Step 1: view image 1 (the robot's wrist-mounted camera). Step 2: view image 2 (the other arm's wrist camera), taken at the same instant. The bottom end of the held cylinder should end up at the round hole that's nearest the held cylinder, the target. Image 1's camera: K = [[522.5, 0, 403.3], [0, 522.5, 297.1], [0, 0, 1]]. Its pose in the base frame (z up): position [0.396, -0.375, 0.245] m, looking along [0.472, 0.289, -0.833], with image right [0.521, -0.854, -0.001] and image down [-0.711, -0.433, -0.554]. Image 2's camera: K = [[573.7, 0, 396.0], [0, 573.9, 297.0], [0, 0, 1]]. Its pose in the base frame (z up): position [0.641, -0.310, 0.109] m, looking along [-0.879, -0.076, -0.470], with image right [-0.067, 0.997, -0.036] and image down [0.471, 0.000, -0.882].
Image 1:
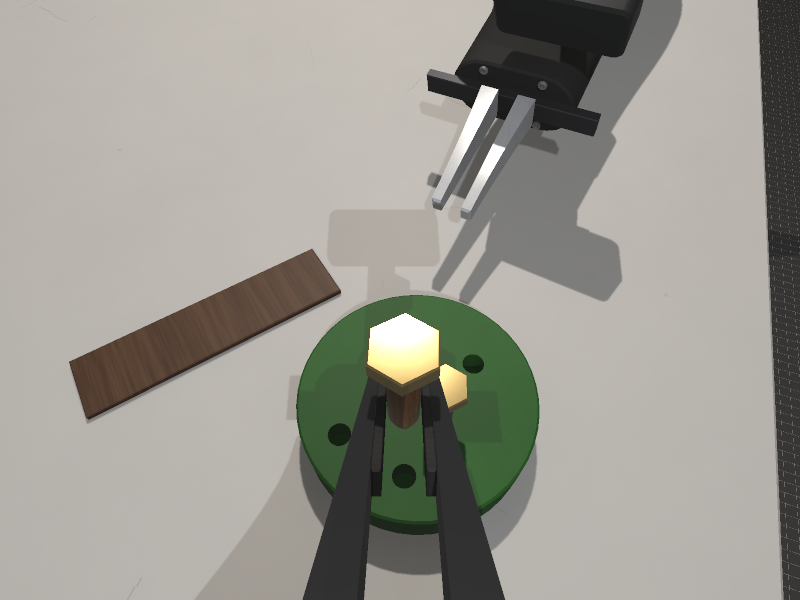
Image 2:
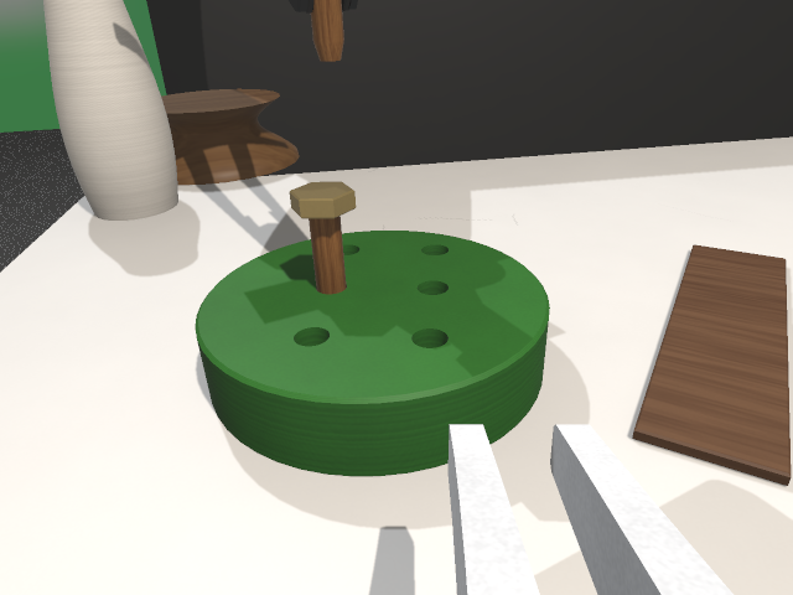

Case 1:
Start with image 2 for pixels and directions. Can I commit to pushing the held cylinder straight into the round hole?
Yes. It's lined up and straight, so guide it straight in.
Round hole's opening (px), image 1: (404, 476)
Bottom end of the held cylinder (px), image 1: (403, 418)
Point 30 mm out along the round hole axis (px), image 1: (404, 454)
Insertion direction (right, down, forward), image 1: [0.00, 0.55, 0.83]
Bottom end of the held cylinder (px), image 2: (330, 60)
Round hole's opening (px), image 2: (346, 250)
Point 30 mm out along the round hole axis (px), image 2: (339, 170)
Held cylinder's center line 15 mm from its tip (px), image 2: (326, 7)
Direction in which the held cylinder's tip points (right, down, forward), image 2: [0.04, 0.88, 0.47]
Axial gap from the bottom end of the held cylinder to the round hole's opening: 65.7 mm
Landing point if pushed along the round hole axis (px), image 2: (346, 250)
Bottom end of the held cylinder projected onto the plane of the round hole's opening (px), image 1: (404, 475)
